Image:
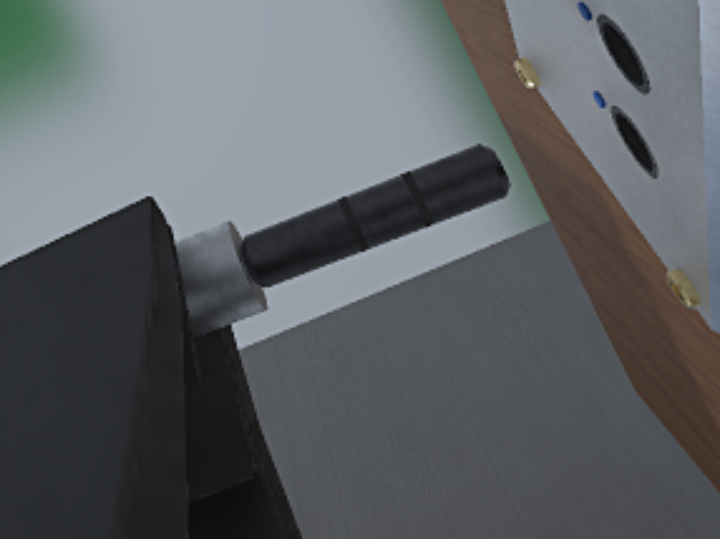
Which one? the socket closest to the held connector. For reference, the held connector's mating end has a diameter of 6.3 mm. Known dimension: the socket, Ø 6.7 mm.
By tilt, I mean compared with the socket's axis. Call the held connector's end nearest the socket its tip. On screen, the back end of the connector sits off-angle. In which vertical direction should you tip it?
Down
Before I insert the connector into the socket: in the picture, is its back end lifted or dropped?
Lifted
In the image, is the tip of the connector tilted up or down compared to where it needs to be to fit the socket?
down
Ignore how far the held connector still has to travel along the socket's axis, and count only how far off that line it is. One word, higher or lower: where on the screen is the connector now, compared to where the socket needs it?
higher
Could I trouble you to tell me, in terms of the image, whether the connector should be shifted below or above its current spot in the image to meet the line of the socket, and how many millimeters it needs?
Below, 3 mm
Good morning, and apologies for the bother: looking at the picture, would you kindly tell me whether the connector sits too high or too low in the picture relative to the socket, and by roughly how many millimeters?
Too high, by 3 mm
